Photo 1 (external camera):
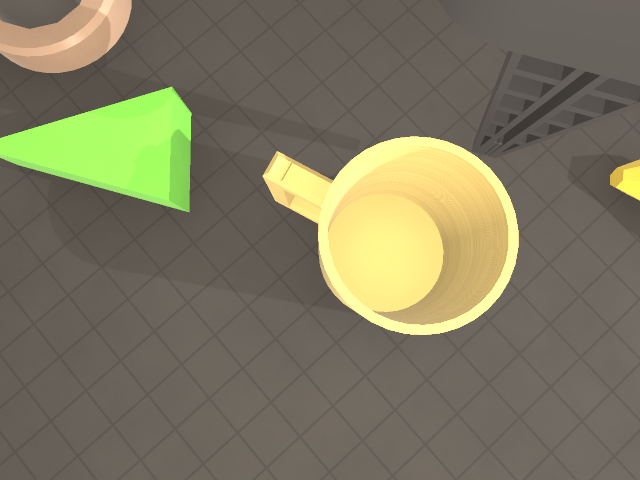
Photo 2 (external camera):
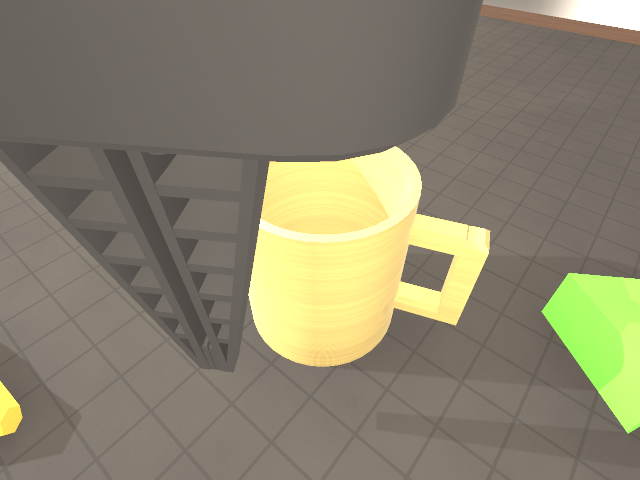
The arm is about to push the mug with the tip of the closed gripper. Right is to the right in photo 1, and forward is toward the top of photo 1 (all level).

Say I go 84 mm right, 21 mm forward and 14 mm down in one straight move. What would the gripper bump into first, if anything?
Nothing
